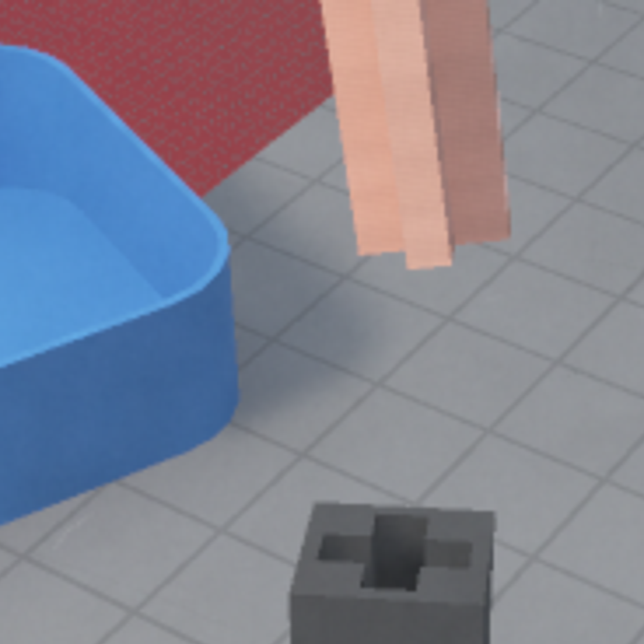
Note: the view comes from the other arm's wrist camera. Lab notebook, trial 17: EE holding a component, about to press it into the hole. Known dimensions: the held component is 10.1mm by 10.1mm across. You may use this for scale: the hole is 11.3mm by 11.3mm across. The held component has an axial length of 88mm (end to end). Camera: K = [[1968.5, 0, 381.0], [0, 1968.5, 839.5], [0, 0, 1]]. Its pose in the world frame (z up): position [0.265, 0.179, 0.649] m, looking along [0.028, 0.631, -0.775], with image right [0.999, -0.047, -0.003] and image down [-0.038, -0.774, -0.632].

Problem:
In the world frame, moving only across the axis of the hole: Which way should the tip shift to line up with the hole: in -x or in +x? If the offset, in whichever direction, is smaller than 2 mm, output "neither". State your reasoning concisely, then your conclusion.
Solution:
Move right ≈ -2.5 mm, along [1.00, -0.07, 0.00]
Move away from the camera ≈ 0.1 mm, along [0.07, 0.97, -0.23]
x: -2.5 × 1.0 + 0.1 × 0.07 = -2.5 mm
=> -x
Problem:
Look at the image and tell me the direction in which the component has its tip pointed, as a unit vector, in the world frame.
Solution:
[0.13, -0.26, -0.96]
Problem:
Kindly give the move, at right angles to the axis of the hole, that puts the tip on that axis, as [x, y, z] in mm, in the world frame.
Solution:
[-2.5, 0.3, 0.0]
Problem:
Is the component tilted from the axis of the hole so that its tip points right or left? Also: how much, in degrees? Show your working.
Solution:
Tip at (435, 239)
10 mm back along its center line: (416, 86)
If it were straight, that would be at (439, 86)
The difference has a component of 22.9 px left
At about 15.66 px/mm, that's 22.9 / 15.66 = 1.5 mm
Its back end leans asin(1.5 / 10) = 9° that way, so its tip points right
=> Right, 9 deg
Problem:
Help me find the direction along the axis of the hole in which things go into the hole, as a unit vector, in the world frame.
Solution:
[-0.02, -0.23, -0.97]
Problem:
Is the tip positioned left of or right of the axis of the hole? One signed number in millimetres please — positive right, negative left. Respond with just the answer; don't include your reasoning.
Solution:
2.5
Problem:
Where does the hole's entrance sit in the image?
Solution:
(395, 551)
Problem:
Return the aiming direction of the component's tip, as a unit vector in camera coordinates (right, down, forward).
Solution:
[0.14, 0.80, 0.58]
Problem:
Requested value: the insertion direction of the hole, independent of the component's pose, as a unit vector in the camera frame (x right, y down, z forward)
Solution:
[0.00, 0.79, 0.61]
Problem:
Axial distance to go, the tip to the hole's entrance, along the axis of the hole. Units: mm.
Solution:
23.7 mm
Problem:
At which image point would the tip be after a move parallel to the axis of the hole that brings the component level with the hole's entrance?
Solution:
(429, 552)
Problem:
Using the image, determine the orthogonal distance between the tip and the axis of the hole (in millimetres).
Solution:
2.5 mm
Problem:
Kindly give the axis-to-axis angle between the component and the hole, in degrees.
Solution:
8 deg
